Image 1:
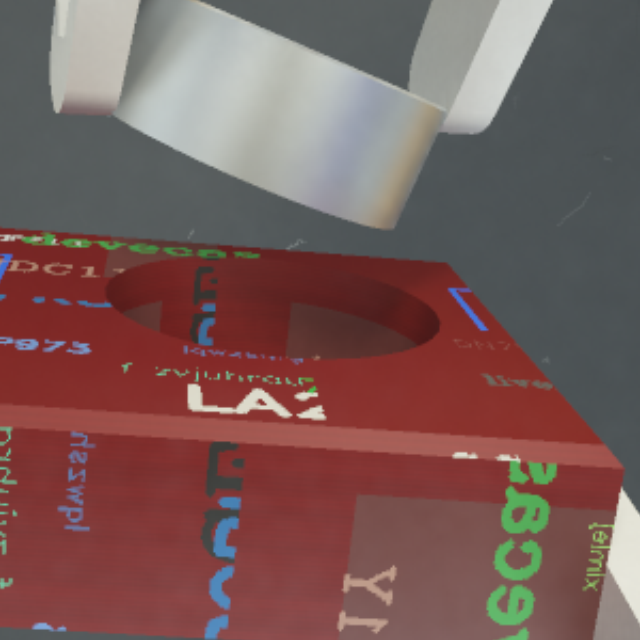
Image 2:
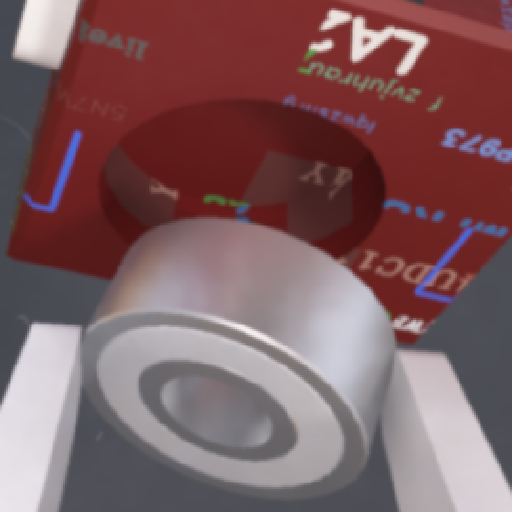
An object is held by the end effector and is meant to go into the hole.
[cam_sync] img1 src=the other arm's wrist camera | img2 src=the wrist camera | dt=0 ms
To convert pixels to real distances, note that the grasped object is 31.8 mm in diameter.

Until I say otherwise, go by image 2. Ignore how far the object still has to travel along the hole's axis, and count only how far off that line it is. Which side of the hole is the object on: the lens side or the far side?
the far side
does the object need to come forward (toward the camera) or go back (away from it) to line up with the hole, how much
forward, 5.5 mm
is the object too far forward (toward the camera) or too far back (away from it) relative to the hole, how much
too far back, 5.5 mm
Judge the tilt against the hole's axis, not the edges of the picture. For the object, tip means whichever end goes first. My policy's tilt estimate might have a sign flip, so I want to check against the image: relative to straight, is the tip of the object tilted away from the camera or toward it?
The tip is tilted away from the camera.
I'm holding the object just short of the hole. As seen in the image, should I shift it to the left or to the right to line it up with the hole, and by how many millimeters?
To the left, 1.7 mm
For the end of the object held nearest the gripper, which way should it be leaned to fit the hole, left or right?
right
